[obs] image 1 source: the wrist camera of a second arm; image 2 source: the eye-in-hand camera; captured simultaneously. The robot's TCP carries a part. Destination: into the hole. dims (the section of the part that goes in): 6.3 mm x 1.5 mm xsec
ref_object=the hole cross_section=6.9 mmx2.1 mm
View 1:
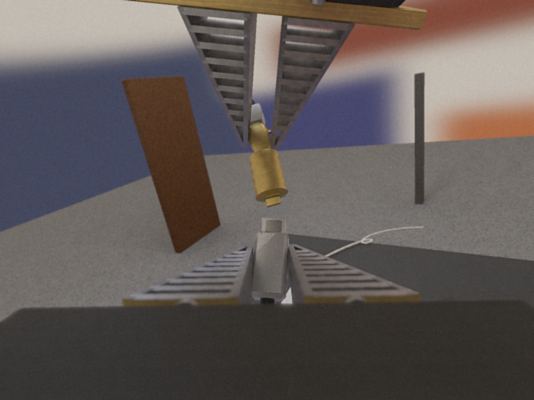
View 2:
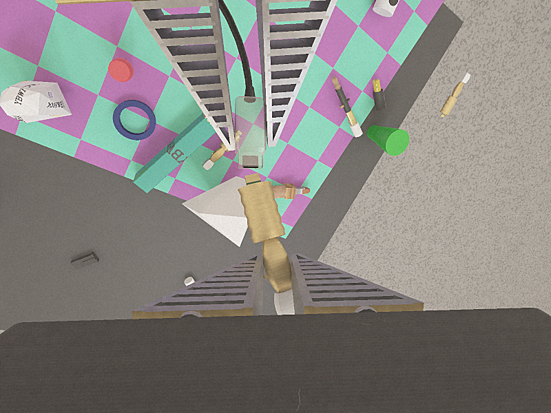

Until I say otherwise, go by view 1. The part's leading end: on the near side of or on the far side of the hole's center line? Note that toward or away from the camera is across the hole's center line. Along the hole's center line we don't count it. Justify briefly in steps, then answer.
View 1: tip at (273, 204), hole at (274, 221)
View 2: tip at (251, 174), hole at (250, 167)
Let g be the gap along the axis, d the offset away from view 1's camera, and s the offset to the right in view 1
s ≈ -0.6 mm
In view 1 it looks 6.8 mm out along the axis: 0.9 g - 0.43 d = 6.8
In view 2 it looks 3.1 mm out along the axis: 0.95 g + 0.31 d + 0.02 s = 3.1
Solving: g = 5.0 mm, d = -5.3 mm
=> near side
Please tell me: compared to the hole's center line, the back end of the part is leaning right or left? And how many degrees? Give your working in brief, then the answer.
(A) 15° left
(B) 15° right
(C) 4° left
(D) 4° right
Tip at (273, 204)
50 mm back along its center line: (256, 122)
If it were straight, that would be at (281, 119)
The difference has a component of 24.6 px left
At about 1.96 px/mm, that's 24.6 / 1.96 = 12.6 mm
Its back end leans asin(12.6 / 50) = 15° that way, so its tip points right
=> A
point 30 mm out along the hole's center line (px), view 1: (278, 164)
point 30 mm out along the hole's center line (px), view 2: (251, 236)
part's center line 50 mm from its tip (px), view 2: (285, 295)
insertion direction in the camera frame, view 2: [-0.03, -0.98, 0.20]
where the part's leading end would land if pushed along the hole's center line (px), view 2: (251, 163)
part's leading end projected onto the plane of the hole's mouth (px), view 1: (272, 215)
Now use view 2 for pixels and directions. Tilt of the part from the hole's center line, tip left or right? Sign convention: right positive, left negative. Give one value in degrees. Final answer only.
-15
